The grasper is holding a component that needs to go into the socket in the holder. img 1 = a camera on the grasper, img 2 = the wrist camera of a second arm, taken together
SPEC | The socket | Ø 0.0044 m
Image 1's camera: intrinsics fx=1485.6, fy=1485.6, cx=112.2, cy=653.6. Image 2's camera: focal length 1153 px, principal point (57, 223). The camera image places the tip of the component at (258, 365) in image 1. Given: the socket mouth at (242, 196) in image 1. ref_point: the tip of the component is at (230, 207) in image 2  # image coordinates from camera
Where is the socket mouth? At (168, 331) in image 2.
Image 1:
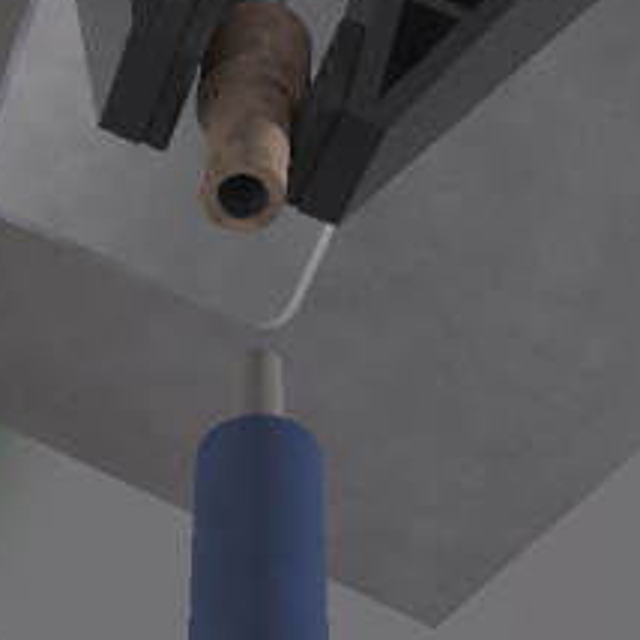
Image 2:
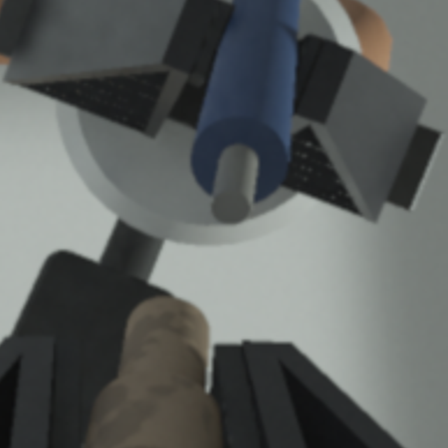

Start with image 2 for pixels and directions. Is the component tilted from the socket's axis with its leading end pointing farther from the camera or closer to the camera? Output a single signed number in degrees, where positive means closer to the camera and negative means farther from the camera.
1
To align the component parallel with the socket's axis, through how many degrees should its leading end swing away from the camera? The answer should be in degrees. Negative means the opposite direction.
1
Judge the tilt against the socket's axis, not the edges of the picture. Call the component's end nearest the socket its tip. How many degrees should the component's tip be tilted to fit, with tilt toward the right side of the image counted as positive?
3°
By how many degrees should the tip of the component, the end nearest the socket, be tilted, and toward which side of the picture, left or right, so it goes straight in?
3° to the right
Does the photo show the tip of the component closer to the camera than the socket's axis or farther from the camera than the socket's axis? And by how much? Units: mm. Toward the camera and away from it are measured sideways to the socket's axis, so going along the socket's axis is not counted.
Closer, 6 mm
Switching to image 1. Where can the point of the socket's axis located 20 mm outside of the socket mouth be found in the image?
(225, 351)
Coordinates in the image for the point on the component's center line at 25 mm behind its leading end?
(258, 591)
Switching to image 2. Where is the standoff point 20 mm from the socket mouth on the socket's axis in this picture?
(181, 228)
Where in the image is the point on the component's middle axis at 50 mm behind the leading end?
(257, 50)
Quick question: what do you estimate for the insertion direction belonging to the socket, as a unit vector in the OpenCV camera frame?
[-0.15, 0.45, -0.88]
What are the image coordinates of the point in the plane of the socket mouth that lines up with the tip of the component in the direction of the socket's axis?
(228, 273)
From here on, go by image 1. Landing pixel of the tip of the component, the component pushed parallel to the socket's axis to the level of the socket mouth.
(266, 271)
